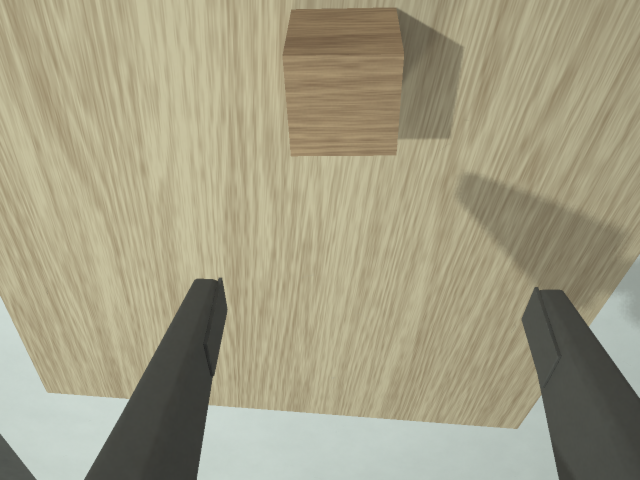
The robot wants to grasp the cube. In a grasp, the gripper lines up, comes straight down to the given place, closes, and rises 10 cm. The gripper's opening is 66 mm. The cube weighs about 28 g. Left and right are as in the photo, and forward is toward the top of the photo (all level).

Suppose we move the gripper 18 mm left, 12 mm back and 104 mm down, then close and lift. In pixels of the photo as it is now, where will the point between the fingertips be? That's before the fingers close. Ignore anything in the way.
[313, 104]

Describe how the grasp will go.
It's held firmly, and lifts cleanly.
